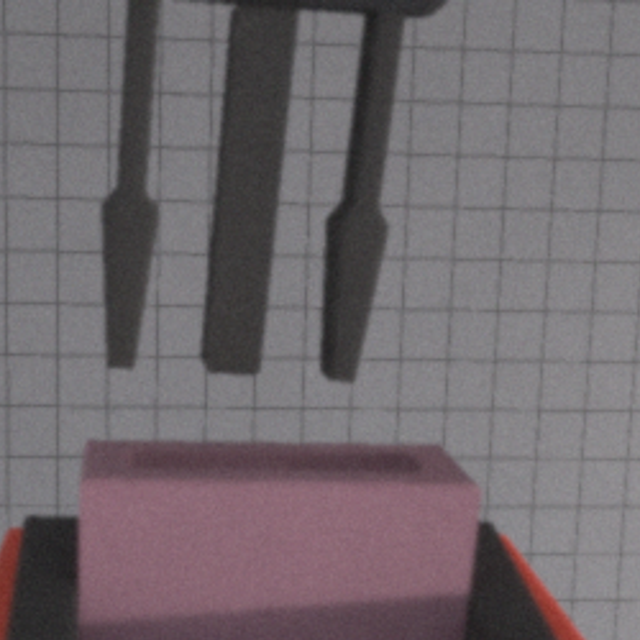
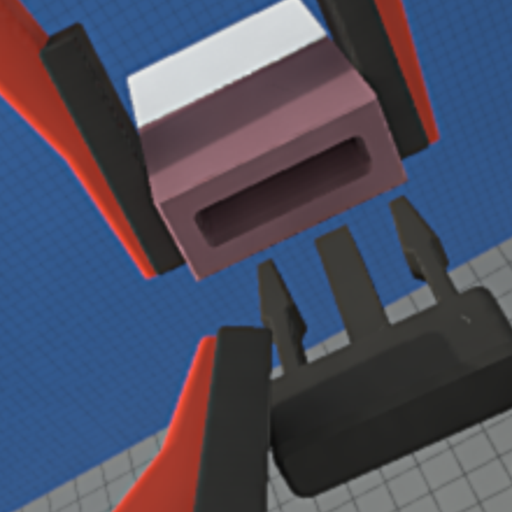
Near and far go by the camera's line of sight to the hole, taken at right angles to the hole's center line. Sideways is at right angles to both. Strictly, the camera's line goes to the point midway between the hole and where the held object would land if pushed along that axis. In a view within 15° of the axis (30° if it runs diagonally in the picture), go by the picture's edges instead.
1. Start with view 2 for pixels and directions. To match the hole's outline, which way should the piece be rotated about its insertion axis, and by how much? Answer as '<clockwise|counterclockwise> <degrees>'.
clockwise 2
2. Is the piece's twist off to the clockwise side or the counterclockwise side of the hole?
counterclockwise
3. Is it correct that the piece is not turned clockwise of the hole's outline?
Yes
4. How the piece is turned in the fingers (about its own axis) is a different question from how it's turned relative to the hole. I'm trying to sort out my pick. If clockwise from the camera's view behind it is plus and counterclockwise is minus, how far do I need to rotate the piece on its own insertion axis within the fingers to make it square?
27°
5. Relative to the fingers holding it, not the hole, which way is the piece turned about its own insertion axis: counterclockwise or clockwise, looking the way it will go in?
Counterclockwise
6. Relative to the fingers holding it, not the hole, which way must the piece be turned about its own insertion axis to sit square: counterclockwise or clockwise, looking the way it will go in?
Clockwise
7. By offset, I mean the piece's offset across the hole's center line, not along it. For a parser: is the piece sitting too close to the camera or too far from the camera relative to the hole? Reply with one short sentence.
It is too far from the camera.
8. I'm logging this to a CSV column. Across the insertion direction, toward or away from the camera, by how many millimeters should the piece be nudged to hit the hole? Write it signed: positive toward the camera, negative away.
7.7
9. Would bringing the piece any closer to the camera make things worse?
No
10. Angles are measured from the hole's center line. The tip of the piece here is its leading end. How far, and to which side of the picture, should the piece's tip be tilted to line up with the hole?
3° to the left
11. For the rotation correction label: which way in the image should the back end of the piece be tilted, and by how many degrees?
Right, 3°
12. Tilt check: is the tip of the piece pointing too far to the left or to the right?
right
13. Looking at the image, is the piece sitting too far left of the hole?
No
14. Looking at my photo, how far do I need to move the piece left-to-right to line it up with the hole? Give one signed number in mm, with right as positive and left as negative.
-3.2 mm
